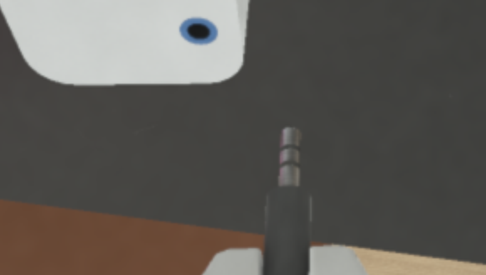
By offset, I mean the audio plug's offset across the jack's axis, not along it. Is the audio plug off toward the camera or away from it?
away

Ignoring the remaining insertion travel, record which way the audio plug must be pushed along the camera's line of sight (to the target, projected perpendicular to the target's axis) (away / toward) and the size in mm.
Toward, 13.3 mm

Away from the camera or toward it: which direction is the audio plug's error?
Away from the camera.

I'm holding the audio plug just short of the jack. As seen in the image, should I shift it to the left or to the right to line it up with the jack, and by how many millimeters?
To the left, 17.8 mm
